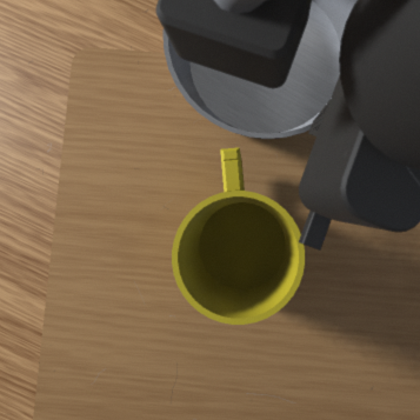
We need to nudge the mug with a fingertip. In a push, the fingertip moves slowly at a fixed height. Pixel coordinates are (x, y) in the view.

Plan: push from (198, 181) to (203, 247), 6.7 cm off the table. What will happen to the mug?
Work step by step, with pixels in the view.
In the view, it goes mostly down.
The center of mass is at (240, 240).
The push's line passes left of the center of mass.
Pushing down, left of the center of mass, turns it counterclockwise.
Answer: It slides, and turns counterclockwise by about 35° (seen from above).
